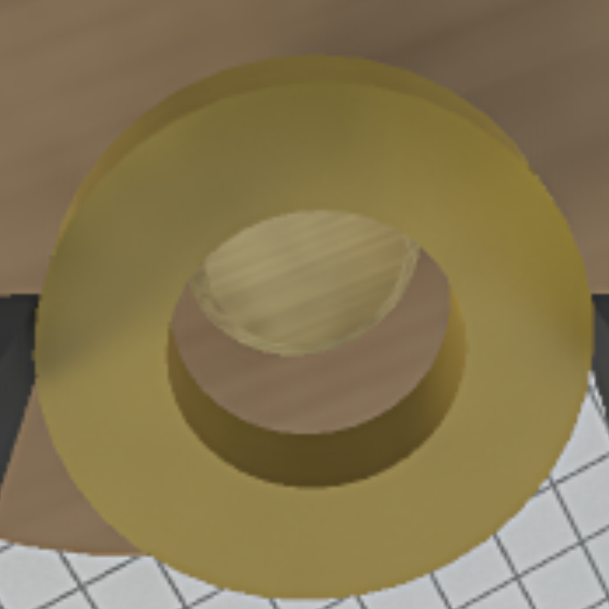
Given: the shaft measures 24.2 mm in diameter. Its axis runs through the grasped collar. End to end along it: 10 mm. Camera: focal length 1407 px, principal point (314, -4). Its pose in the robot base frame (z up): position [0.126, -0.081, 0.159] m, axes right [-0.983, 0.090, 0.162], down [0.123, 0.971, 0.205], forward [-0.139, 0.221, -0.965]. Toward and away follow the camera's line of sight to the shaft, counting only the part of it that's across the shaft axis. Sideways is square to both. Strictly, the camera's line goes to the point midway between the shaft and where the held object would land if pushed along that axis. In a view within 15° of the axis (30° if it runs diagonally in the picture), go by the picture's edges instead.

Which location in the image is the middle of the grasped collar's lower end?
(311, 306)
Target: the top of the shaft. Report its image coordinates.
(306, 250)
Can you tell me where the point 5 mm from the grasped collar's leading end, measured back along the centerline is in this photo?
(314, 329)
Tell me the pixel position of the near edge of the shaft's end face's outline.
(271, 161)
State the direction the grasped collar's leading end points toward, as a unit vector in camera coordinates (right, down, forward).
[-0.06, -0.21, 0.97]
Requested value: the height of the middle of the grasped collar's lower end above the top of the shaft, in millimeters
3.8
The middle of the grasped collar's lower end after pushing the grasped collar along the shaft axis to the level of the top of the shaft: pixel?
(304, 290)
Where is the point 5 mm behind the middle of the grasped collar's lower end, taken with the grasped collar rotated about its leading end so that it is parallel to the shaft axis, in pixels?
(319, 328)
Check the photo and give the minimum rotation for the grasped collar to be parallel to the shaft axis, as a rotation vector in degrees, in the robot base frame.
[0, -6, 0]
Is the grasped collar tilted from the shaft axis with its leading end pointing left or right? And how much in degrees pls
5° right
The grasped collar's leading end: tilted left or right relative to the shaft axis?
right
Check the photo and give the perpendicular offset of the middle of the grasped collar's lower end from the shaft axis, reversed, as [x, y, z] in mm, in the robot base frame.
[-0.5, -4.2, 0.0]
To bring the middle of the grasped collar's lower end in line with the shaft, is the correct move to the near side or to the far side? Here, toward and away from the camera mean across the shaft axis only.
near side
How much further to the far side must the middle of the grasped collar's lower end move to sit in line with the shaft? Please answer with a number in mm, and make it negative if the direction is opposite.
-3.9
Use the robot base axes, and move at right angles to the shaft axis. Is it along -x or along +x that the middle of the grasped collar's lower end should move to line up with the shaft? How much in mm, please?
0.5 mm -x
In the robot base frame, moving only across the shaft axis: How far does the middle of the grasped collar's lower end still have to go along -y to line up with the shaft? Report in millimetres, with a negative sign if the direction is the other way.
4.2
